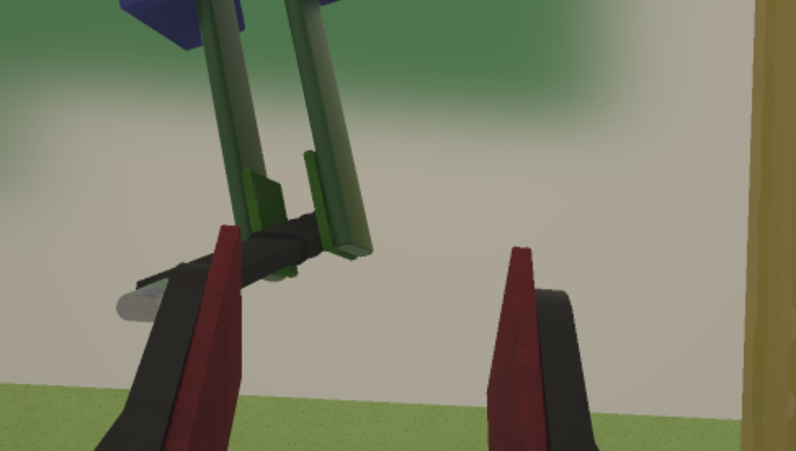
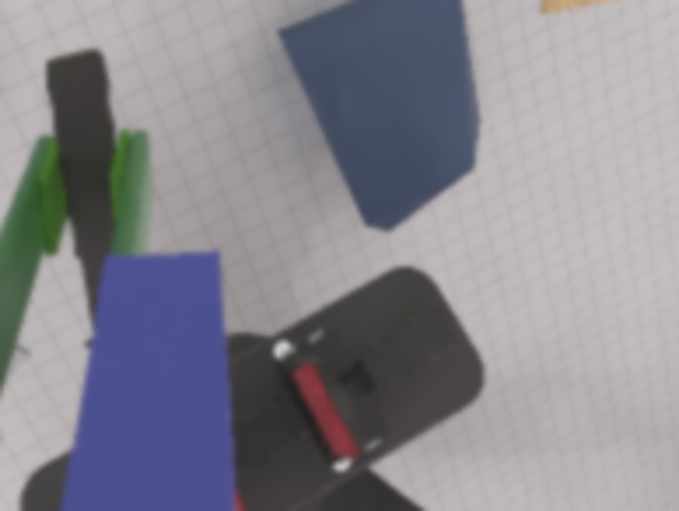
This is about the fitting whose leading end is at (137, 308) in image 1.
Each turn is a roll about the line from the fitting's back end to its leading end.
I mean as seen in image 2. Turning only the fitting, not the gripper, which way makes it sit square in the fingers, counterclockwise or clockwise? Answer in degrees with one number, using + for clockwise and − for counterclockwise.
19
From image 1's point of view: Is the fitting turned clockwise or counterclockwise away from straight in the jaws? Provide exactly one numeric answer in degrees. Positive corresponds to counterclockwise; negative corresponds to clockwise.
-19
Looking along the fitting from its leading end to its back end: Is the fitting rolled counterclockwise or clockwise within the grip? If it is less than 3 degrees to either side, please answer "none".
Clockwise
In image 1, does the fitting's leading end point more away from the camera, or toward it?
Toward
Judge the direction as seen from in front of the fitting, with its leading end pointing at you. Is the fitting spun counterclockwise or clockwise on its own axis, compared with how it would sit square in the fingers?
Clockwise
